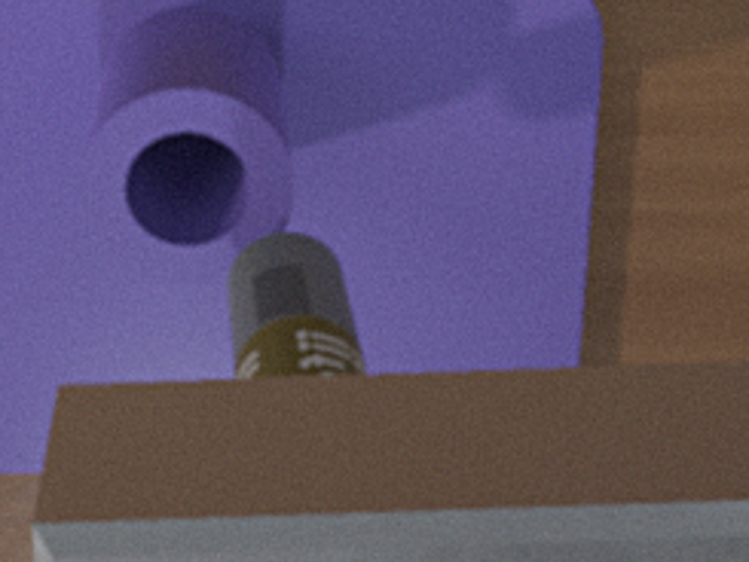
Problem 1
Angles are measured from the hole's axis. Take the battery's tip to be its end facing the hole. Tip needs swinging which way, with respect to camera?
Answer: Away from the camera.

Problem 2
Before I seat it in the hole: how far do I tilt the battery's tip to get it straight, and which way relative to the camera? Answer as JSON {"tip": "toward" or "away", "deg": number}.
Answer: {"tip": "away", "deg": 3}

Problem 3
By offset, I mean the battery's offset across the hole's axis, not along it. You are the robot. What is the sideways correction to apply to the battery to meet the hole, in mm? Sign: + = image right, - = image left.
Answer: -11.5 mm

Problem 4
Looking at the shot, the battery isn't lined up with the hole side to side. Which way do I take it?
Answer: Left

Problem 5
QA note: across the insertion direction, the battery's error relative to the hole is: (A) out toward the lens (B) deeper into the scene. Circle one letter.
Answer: B

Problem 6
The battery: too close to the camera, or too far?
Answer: Too far

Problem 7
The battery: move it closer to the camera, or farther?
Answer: Closer
